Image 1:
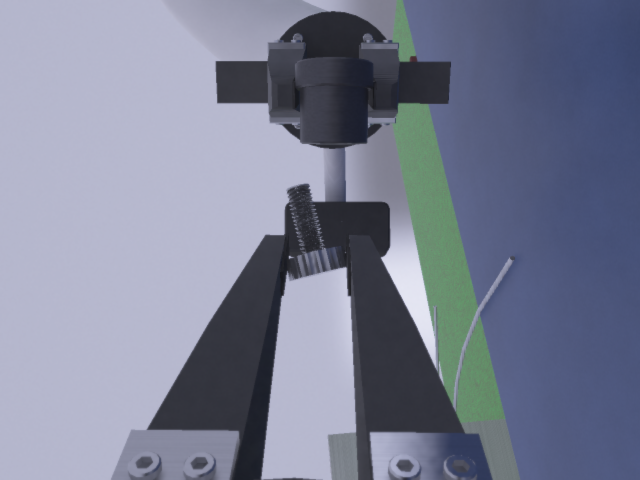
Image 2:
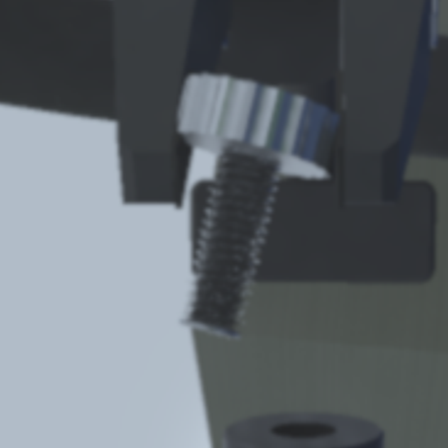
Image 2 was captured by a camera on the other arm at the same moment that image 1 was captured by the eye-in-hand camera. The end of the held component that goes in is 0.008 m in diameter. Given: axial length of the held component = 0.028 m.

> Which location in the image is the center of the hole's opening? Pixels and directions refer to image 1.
(333, 143)

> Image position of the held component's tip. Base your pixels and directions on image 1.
(297, 186)

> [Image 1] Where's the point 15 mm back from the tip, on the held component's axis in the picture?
(308, 232)

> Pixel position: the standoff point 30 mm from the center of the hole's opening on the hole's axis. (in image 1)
(333, 240)

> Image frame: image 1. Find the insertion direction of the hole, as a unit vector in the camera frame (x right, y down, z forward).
[0.00, -0.99, -0.14]

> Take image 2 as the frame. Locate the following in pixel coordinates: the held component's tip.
(209, 331)

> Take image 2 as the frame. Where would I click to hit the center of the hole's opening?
(303, 430)

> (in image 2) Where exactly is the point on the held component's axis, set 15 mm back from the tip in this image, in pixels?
(238, 210)

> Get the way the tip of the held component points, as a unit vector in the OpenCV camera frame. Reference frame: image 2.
[-0.25, 0.96, 0.11]

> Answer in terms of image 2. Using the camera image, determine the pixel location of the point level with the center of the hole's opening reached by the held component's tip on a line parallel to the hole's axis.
(212, 437)

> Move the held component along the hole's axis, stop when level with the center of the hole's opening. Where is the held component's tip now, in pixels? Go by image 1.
(297, 143)

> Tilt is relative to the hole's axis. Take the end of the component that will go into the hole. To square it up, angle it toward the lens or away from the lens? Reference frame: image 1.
Toward the lens

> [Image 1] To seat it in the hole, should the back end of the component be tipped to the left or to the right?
left

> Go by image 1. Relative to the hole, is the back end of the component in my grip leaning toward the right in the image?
Yes

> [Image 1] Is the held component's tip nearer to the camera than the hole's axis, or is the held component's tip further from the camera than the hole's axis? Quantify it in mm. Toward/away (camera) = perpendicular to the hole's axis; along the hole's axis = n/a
4 mm further

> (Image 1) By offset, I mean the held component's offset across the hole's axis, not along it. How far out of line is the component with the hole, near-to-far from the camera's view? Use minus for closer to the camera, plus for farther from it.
+4 mm

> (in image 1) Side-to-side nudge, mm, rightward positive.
11 mm

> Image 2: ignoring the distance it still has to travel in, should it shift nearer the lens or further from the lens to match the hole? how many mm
further from the lens, 3 mm

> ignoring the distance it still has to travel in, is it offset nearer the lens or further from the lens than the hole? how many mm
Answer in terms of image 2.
nearer the lens, 3 mm
